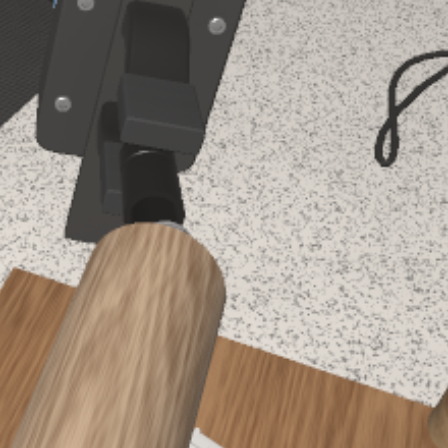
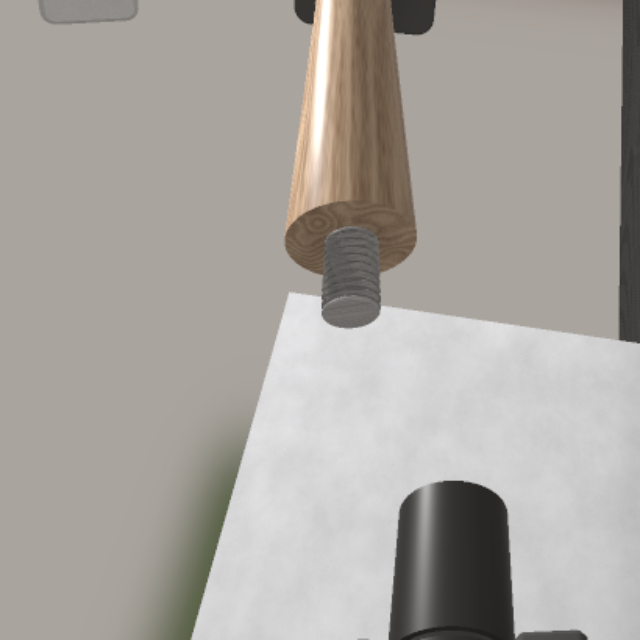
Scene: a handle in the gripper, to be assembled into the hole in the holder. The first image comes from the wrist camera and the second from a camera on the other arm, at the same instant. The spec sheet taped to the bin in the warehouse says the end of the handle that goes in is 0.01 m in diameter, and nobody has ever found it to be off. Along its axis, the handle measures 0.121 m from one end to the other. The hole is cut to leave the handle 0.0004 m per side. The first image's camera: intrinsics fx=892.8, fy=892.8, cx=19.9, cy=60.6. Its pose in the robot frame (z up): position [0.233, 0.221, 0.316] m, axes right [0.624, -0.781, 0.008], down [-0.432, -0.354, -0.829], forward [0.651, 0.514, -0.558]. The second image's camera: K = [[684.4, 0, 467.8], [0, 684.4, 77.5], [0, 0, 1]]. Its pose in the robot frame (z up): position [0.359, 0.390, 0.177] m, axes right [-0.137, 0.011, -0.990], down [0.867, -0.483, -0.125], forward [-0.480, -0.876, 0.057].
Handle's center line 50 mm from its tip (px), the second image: (353, 105)

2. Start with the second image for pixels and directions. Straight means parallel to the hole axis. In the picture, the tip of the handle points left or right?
right

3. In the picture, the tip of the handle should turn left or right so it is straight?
left
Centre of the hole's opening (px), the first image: (154, 216)
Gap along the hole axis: 31 mm
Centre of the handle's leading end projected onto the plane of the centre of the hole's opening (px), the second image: (314, 502)

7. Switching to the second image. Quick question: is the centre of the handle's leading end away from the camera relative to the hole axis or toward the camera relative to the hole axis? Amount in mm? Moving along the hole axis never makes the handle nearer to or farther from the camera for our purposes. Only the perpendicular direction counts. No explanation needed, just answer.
Toward, 1 mm
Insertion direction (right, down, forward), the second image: [0.01, 0.44, -0.90]

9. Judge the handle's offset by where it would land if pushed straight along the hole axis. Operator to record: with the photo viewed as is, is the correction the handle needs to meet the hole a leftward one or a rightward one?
Rightward
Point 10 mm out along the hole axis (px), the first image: (157, 245)
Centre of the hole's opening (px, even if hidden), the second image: (453, 515)
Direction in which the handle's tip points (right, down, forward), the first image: [0.31, -0.31, 0.90]
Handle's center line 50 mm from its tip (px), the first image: (106, 430)
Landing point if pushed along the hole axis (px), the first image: (154, 149)
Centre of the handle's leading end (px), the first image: (168, 243)

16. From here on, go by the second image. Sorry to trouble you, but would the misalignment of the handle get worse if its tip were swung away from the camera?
Yes

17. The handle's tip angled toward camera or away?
away
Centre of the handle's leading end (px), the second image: (351, 314)
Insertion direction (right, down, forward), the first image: [0.05, -0.46, 0.89]

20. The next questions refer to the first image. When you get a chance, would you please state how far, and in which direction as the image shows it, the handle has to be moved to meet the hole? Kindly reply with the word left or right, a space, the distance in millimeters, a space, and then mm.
left 2 mm

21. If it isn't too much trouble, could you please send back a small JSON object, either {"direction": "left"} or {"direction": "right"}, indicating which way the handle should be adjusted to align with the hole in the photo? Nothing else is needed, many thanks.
{"direction": "left"}
